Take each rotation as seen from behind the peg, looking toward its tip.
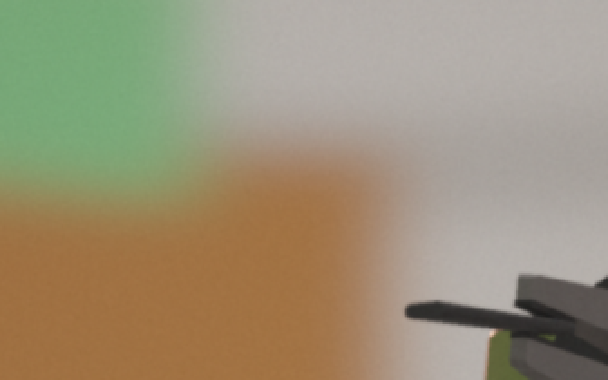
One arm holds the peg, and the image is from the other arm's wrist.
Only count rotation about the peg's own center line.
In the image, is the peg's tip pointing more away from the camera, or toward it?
toward
